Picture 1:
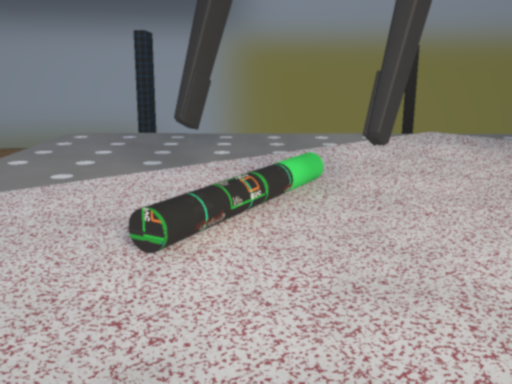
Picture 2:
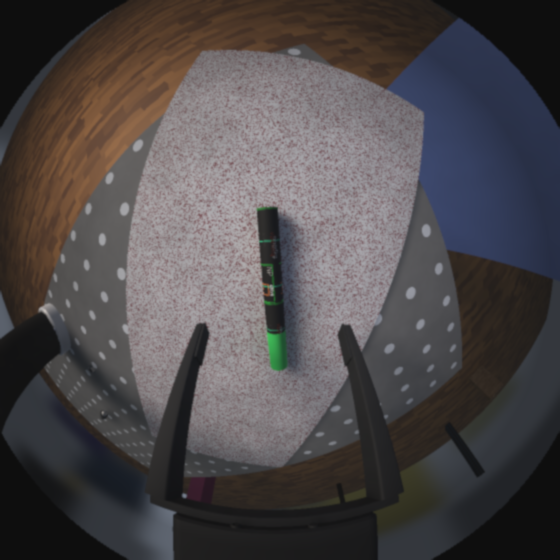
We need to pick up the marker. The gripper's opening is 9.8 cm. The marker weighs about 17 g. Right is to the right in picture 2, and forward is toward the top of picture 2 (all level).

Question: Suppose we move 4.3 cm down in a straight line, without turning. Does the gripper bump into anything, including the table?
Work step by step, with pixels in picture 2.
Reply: Path of the gripper's tip: (273, 330) to (273, 307)
Height above the table: 3.3 cm to -1.0 cm
After 3.1 cm, a finger hits the table at (219, 316).
Answer: Yes
